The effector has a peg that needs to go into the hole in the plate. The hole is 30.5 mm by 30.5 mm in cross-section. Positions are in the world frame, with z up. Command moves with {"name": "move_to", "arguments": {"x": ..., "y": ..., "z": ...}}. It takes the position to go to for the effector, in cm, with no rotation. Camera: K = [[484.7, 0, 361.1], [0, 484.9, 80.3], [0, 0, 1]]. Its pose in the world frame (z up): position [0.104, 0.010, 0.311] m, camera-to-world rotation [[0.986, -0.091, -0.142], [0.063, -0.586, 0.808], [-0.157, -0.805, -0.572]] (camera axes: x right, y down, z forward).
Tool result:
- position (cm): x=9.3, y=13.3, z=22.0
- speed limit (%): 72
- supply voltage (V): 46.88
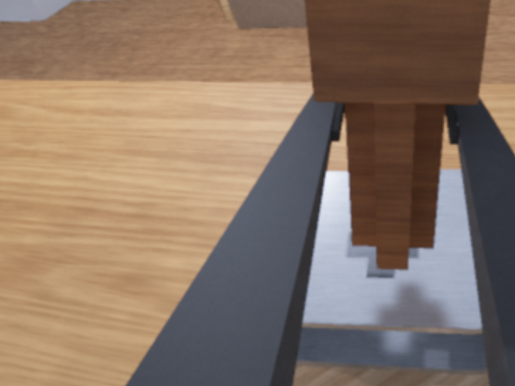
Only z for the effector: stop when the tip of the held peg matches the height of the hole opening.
{"name": "move_to", "arguments": {"x": 9.3, "y": 13.3, "z": 19.1}}
